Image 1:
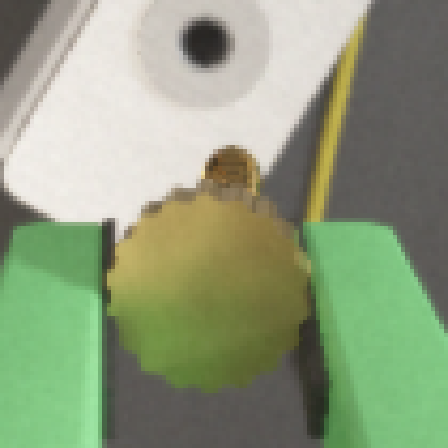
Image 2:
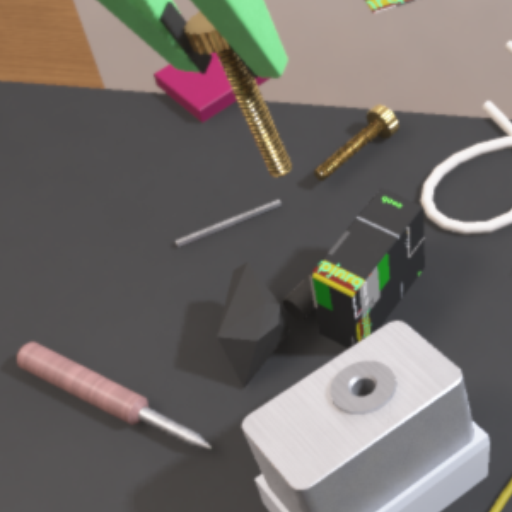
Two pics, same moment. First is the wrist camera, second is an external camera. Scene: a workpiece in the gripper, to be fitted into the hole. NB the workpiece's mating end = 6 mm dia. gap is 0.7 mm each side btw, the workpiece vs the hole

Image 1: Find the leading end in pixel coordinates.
x=232, y=173

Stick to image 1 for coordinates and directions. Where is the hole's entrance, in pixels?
x=205, y=44

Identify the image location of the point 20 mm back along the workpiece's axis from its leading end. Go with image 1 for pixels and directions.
x=222, y=221

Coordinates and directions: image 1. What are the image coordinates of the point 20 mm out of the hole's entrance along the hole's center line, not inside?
x=212, y=60

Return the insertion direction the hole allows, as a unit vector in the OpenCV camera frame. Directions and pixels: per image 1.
[0.00, -0.15, 0.99]

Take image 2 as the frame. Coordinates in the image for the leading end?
x=281, y=170

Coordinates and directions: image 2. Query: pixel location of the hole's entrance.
x=362, y=385

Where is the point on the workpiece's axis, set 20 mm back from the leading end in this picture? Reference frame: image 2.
x=251, y=102

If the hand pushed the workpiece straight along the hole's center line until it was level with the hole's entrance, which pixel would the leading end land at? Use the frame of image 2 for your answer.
x=353, y=392

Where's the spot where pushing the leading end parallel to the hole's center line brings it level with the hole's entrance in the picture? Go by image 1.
x=194, y=64

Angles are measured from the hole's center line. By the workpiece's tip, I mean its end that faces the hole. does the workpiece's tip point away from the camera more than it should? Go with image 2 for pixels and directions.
no

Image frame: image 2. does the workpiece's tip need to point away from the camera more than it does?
yes

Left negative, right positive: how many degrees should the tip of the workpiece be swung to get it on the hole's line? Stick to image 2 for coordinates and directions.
-5°

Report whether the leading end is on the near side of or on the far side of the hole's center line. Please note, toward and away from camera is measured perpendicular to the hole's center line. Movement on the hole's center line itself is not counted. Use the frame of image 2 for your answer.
near side
